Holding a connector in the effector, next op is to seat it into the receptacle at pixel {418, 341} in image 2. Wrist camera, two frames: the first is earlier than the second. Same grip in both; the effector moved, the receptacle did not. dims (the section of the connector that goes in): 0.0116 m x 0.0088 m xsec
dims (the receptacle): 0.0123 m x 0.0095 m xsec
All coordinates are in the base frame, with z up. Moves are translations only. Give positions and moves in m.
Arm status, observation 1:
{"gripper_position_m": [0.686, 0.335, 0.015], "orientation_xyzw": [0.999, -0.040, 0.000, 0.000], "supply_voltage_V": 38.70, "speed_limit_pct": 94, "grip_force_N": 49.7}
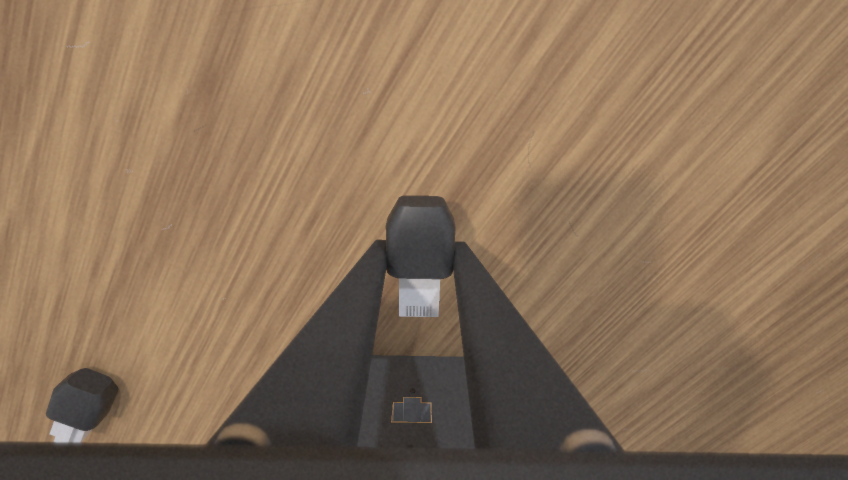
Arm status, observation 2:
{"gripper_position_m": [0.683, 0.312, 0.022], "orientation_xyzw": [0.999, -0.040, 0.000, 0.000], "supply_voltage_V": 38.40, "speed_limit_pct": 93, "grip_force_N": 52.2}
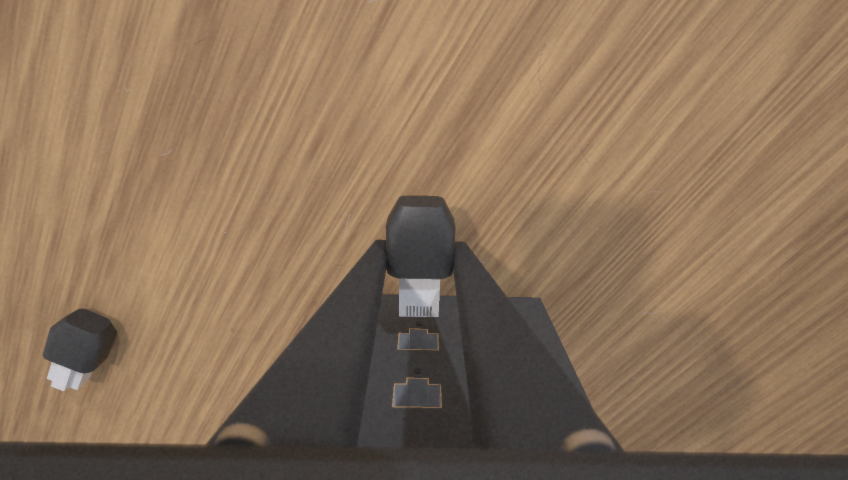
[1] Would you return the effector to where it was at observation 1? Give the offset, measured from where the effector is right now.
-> [0.003, 0.023, -0.007]
